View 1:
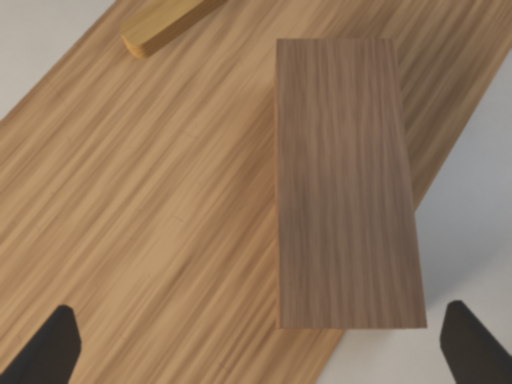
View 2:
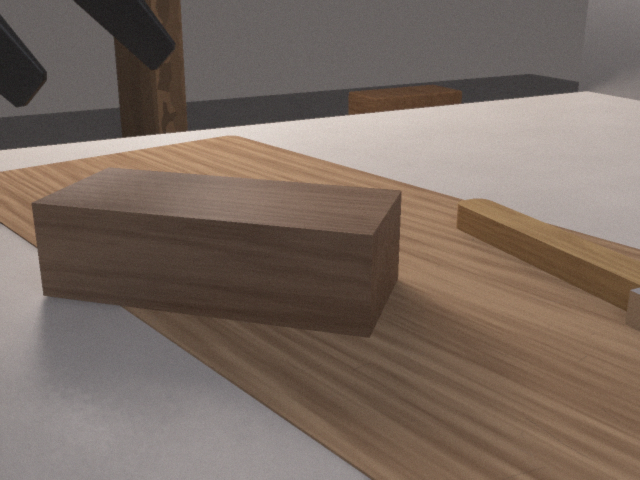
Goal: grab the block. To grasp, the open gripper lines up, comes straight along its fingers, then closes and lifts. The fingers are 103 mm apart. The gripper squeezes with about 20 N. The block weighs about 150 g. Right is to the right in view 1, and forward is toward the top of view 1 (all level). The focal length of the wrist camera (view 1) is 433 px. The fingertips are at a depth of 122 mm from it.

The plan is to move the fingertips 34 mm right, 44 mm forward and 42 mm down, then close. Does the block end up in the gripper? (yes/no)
yes

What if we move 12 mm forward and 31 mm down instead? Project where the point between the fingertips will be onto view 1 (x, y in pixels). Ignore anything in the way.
[259, 289]

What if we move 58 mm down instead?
[260, 327]

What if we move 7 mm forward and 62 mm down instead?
[259, 310]

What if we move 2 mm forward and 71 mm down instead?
[260, 321]

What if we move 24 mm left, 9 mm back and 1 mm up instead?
[171, 358]

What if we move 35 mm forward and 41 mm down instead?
[259, 233]

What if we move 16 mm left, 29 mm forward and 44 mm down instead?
[220, 250]
